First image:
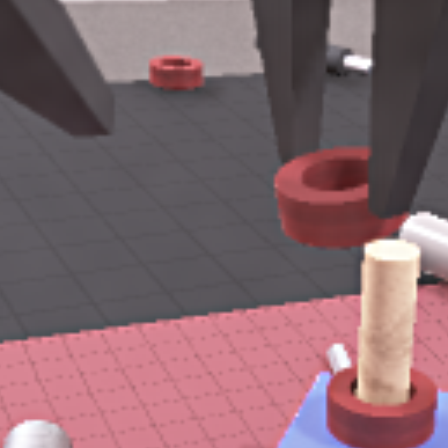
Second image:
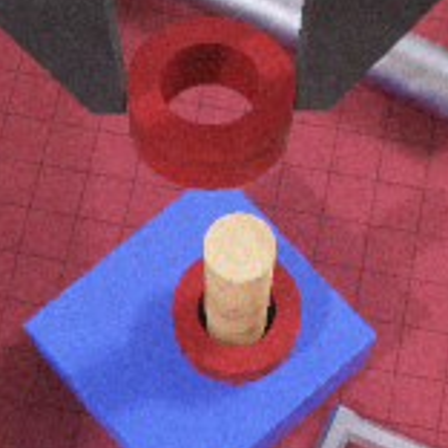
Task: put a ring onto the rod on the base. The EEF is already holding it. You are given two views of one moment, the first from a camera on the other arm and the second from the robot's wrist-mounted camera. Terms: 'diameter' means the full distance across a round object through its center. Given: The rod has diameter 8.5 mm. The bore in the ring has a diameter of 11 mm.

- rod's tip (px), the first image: (392, 250)
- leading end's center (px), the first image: (345, 218)
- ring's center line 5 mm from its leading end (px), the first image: (341, 187)
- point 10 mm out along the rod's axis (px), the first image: (396, 188)
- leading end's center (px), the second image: (210, 123)
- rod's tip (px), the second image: (239, 246)
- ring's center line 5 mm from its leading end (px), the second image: (210, 95)
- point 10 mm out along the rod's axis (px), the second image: (241, 214)
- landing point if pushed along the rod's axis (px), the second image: (210, 155)
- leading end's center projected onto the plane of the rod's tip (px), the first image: (342, 272)
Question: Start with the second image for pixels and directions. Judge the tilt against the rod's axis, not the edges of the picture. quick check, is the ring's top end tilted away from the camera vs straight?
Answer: yes
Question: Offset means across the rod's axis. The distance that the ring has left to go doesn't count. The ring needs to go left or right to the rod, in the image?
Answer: Right
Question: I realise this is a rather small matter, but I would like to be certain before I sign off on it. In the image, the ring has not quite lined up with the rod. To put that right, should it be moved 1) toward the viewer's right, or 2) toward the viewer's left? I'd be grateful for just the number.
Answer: 1
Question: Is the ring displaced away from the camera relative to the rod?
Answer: Yes
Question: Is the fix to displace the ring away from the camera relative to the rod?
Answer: No
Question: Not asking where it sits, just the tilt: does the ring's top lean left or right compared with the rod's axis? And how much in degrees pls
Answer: right, 1°
